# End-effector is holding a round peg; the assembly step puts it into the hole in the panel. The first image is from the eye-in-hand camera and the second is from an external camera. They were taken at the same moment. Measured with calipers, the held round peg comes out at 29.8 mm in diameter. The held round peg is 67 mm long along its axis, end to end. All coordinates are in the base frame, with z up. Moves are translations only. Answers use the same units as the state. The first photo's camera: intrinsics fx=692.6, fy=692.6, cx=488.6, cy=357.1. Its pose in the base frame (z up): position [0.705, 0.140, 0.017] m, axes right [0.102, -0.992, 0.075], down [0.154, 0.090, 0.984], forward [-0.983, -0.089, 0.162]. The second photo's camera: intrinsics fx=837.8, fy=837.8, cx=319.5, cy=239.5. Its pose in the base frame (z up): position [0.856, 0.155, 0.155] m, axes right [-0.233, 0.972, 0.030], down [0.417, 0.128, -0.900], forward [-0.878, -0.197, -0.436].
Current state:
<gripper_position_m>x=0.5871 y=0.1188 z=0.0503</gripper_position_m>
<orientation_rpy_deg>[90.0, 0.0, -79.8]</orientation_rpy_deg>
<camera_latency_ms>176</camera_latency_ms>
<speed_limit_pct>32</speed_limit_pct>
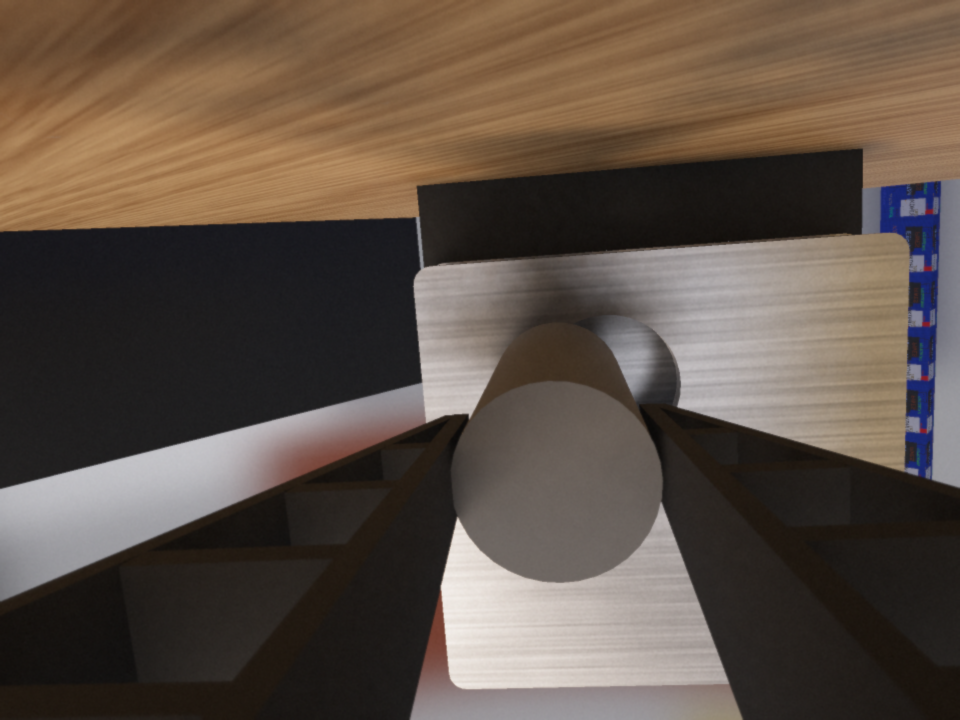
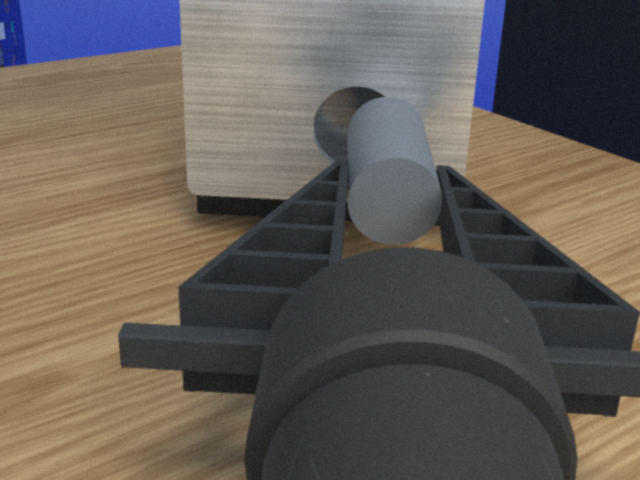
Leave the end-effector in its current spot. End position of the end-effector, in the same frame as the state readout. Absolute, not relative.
x=0.5871 y=0.1188 z=0.0503
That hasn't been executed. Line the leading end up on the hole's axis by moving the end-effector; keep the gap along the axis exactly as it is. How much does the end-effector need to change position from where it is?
x=0.0021 y=-0.0114 z=0.0012
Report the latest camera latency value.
176 ms
